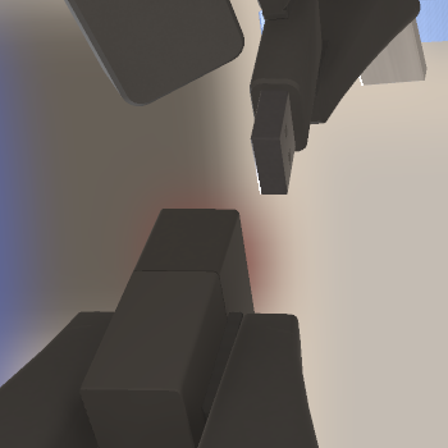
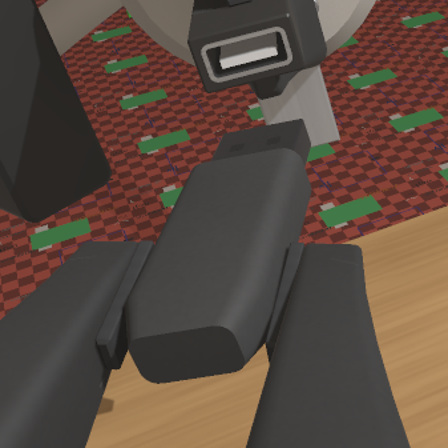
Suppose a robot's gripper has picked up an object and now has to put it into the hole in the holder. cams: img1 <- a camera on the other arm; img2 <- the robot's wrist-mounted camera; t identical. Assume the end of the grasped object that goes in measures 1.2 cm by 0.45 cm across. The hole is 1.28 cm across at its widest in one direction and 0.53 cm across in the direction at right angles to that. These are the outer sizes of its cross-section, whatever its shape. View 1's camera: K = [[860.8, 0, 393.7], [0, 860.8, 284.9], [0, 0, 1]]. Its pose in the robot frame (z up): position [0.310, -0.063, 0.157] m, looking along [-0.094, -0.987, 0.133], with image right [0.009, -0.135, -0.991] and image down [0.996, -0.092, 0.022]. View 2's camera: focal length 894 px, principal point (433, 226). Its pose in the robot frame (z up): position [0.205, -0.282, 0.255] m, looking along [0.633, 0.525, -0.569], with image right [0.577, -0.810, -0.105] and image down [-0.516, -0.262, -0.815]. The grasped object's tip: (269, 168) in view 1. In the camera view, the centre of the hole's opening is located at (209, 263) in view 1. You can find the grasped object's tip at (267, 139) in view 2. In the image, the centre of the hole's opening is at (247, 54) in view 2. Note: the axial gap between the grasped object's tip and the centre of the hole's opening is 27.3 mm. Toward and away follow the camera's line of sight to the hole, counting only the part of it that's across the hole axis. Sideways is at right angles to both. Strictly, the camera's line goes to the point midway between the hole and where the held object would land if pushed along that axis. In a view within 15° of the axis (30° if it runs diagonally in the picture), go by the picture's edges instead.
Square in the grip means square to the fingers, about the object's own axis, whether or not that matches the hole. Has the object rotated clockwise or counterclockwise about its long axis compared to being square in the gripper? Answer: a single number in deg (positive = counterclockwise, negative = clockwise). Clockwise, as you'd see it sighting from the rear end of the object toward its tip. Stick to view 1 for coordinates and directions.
11.3
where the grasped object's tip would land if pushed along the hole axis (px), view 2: (264, 71)
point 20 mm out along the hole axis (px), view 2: (247, 100)
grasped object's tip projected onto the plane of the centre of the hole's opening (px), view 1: (238, 274)
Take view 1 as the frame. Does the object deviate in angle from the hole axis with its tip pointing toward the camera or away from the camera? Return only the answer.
away
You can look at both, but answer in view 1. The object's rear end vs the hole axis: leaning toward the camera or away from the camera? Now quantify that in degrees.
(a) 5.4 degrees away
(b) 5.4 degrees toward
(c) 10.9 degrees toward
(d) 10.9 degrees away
c
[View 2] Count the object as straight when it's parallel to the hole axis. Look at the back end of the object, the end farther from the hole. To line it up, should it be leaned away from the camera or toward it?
Toward it
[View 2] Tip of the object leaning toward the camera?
Yes
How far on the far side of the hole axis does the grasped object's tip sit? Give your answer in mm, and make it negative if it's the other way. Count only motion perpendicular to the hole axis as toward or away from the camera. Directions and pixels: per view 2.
3
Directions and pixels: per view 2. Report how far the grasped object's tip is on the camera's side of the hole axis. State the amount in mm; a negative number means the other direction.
-3
